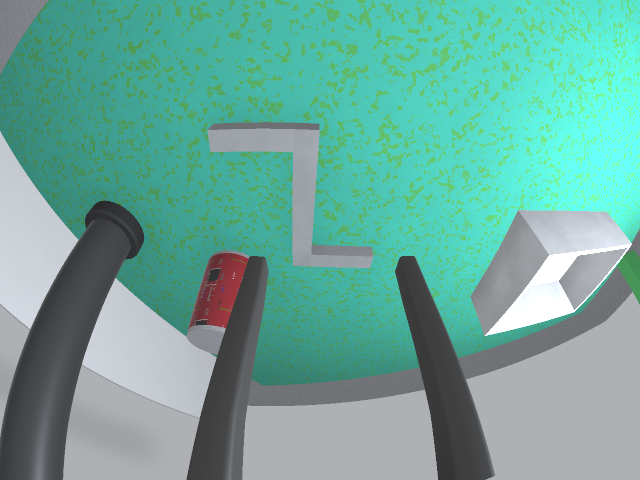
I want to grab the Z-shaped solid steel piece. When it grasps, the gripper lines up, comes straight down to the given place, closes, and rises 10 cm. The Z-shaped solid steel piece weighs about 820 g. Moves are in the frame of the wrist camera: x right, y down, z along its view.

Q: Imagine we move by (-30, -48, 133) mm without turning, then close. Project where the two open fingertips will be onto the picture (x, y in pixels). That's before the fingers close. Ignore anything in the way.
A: (264, 205) and (330, 204)

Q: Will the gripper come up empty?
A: No.

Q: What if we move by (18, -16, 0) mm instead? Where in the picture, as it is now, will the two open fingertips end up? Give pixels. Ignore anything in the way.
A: (301, 234) and (427, 234)

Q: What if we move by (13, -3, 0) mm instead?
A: (291, 259) and (419, 258)
